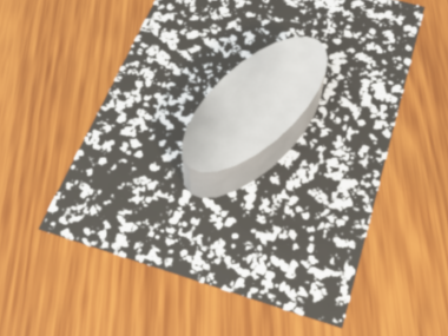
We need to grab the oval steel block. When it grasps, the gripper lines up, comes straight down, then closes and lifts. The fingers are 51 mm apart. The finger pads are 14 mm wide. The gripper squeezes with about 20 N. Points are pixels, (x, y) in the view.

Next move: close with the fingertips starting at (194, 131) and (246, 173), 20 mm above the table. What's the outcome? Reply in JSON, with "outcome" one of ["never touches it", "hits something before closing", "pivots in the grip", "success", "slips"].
{"outcome": "hits something before closing"}
